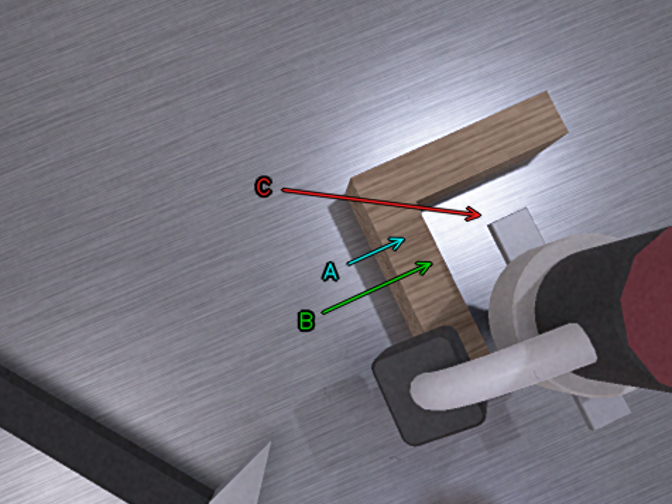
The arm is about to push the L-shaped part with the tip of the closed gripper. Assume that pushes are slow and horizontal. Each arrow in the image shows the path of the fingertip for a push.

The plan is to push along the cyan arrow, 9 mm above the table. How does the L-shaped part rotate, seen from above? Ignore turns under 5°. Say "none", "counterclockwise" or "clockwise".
none
